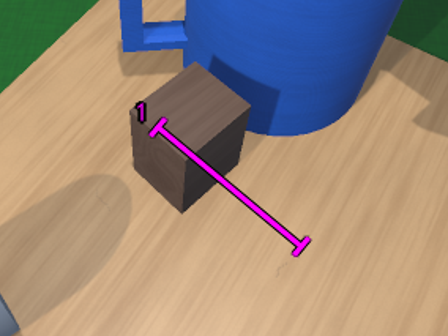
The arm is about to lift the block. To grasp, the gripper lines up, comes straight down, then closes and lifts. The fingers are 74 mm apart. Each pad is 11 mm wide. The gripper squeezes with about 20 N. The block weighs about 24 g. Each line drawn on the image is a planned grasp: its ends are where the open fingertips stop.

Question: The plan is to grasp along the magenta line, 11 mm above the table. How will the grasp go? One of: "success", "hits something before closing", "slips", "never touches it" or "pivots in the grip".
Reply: success
